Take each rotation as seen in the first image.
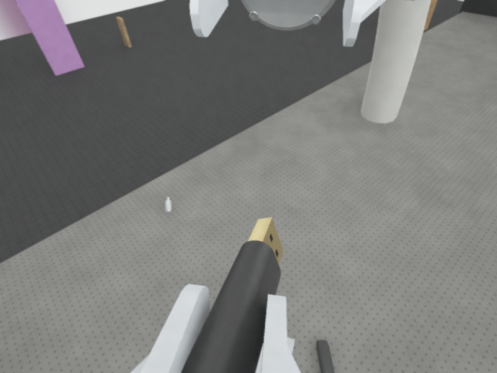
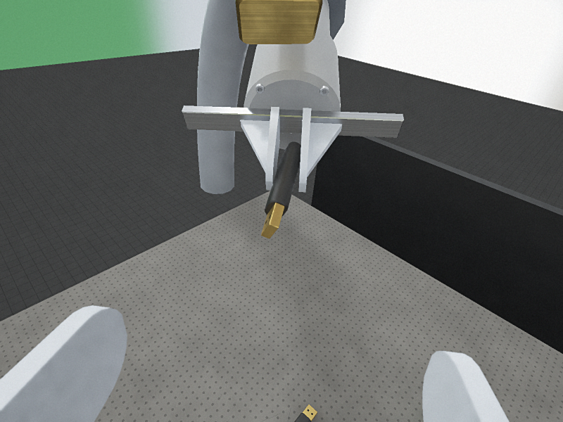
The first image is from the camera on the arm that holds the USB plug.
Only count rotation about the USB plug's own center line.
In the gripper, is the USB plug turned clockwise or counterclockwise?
counterclockwise
